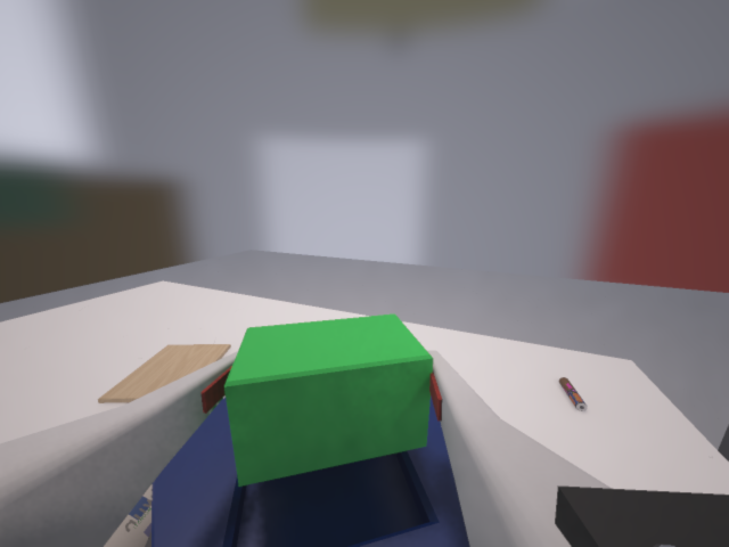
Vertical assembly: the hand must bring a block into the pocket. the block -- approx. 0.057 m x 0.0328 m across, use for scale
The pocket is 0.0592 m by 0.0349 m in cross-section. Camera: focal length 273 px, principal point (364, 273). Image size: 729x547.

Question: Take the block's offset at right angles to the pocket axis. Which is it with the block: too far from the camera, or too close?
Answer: Too far from the camera, 8.3 mm.

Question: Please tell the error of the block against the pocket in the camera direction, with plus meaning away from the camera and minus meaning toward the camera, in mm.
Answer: +8.3 mm

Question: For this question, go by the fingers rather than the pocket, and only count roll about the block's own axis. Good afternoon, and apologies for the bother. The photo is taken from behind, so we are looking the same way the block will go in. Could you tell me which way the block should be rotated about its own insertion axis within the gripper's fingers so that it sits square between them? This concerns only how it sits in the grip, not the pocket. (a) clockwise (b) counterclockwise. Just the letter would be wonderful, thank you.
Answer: a

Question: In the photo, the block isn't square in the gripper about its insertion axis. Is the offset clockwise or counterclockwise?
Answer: Counterclockwise

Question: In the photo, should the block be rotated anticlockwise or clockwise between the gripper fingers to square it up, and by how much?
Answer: It should be rotated 18.0° clockwise between the fingers.

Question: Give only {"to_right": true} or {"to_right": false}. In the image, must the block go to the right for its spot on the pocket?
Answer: {"to_right": false}

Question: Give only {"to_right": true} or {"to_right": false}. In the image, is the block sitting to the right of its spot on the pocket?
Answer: {"to_right": true}

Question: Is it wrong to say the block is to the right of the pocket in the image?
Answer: No
